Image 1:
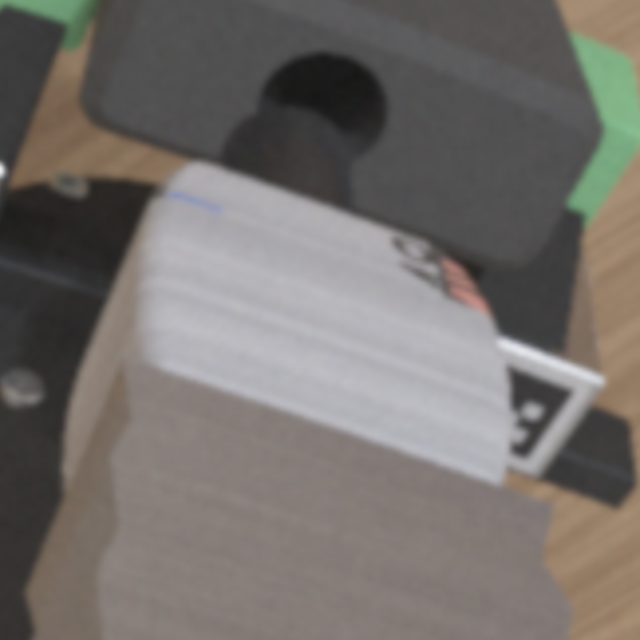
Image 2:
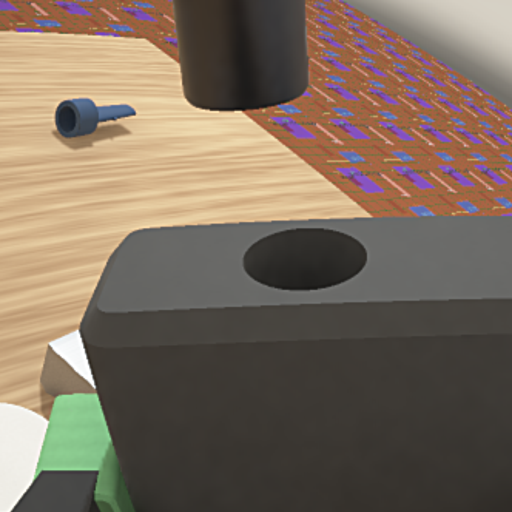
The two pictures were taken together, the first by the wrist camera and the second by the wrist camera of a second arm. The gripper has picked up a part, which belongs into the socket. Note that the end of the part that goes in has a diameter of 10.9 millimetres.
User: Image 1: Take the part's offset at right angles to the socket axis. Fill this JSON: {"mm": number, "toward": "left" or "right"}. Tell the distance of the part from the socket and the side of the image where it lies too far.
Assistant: {"mm": 3.5, "toward": "left"}
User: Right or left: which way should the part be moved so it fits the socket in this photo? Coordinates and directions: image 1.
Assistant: right
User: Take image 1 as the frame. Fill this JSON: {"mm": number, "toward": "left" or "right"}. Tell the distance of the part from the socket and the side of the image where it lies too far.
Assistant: {"mm": 3.5, "toward": "left"}
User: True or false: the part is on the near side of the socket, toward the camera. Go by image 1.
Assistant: True
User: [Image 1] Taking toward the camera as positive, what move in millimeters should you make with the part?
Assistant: -2.7 mm
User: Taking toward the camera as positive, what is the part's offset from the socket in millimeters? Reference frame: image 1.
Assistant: 2.7 mm
